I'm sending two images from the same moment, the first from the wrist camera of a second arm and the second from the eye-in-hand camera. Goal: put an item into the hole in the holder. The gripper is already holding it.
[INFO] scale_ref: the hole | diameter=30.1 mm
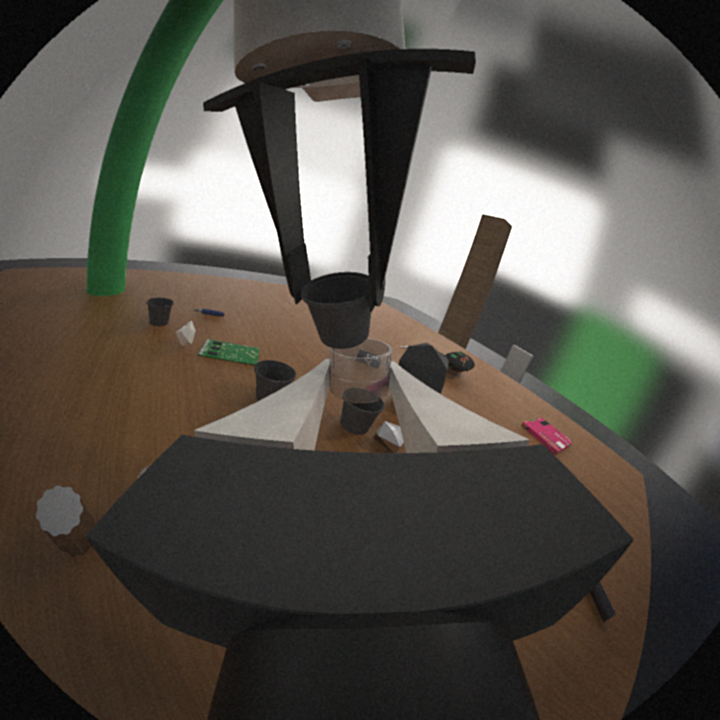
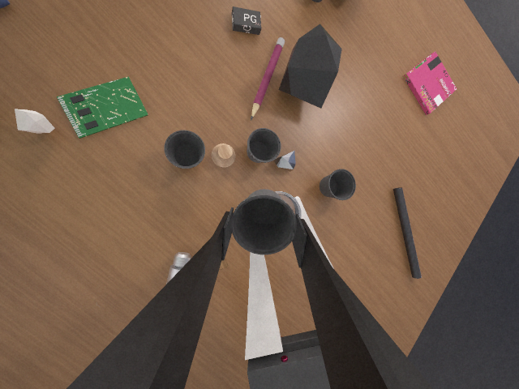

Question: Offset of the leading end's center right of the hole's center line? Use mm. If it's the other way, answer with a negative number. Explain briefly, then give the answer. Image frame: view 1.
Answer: Leading end at [344, 333], hole at [361, 346]
Gap along the axis ≈ 4.7 mm
Pushed straight in, it lands at [344, 341]
Its miss has a component of 17.0 px left
Scale that way ≈ 1.81 px/mm
Offset = 17.0 / 1.81 = 9.4 mm
=> -9.4

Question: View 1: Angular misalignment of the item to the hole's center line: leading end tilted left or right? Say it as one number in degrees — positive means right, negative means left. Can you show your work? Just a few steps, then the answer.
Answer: Leading end at [344, 333]
20 mm back along its center line: [340, 302]
If it were straight, that would be at [345, 298]
The difference has a component of 4.5 px left
At about 1.89 px/mm, that's 4.5 / 1.89 = 2.4 mm
Its tail end leans asin(2.4 / 20) = 7° that way, so its leading end points right
=> 7

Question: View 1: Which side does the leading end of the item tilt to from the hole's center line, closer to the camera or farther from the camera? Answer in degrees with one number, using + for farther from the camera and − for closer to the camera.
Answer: 18

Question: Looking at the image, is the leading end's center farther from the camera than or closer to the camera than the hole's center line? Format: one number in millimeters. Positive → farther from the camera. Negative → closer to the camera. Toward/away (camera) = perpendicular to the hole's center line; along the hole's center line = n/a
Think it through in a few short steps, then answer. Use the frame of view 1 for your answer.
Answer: Leading end at [344, 333], hole at [361, 346]
Gap along the axis ≈ 4.7 mm
Pushed straight in, it lands at [344, 341]
Its miss has a component of 4.3 px farther from the camera
Scale that way ≈ 0.59 px/mm
Offset = 4.3 / 0.59 = 7.3 mm
=> 7.3
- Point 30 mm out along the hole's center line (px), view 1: [363, 291]
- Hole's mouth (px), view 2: [278, 214]
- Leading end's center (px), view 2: [264, 207]
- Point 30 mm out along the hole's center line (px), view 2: [284, 218]
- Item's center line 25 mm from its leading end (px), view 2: [263, 223]
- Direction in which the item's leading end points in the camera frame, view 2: [0.04, -0.30, 0.95]
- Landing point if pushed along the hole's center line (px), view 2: [264, 207]

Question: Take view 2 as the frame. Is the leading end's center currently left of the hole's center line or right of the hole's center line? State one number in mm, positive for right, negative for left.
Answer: -10.7
